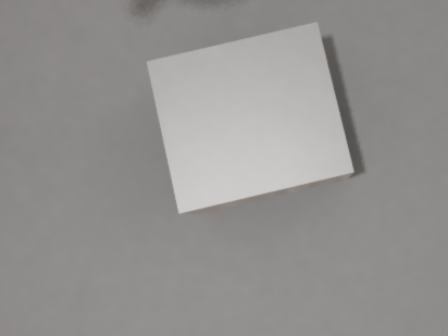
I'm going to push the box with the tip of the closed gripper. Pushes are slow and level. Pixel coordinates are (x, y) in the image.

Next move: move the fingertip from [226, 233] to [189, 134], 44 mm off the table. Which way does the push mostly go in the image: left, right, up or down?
up

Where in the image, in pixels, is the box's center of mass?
[254, 125]

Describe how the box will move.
It slides, and turns clockwise by about 35° (seen from above).
